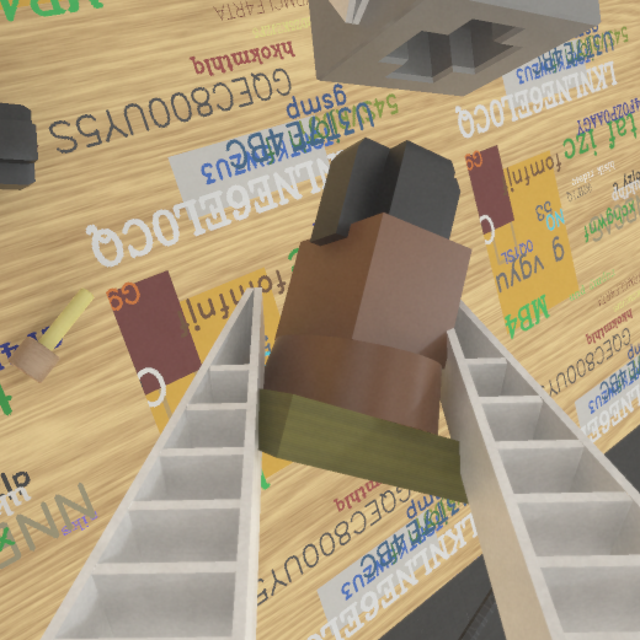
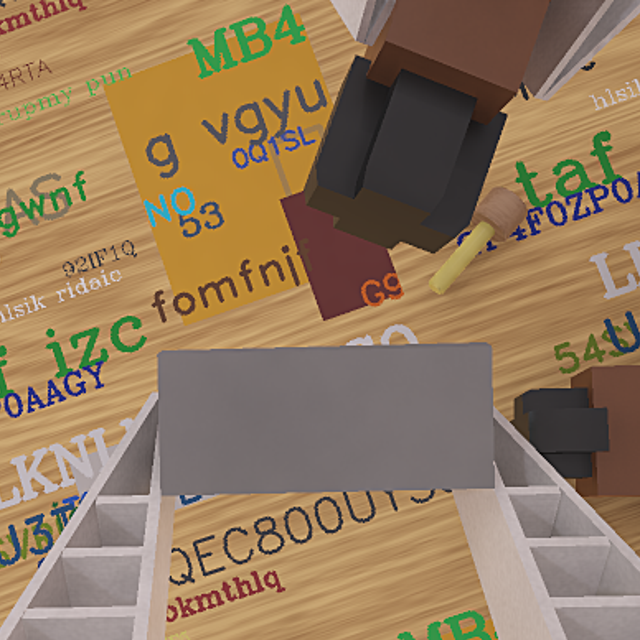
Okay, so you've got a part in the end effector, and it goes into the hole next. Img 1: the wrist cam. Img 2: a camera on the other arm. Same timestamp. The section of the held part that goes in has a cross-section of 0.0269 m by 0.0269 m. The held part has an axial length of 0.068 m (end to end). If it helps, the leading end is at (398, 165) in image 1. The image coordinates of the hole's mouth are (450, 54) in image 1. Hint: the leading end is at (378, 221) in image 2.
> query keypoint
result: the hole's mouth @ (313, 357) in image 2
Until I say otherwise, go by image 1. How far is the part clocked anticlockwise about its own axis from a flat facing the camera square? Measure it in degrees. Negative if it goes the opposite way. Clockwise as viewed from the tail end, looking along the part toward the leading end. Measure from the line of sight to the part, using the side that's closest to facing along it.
-27.7
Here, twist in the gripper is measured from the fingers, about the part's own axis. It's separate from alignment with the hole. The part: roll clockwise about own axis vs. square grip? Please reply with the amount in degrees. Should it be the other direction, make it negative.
+24.8
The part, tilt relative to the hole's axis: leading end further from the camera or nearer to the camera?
Further
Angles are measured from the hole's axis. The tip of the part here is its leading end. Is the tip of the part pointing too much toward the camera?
No
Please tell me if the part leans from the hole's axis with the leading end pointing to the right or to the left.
Right
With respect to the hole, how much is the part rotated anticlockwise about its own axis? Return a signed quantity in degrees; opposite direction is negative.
+4.9
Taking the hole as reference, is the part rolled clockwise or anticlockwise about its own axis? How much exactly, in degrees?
4.9° anticlockwise
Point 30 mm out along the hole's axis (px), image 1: (464, 186)
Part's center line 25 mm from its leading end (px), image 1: (371, 269)
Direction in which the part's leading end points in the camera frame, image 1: [0.26, -0.96, 0.13]
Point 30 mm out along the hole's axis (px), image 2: (309, 171)
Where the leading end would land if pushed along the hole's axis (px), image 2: (381, 359)
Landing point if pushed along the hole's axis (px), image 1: (387, 62)
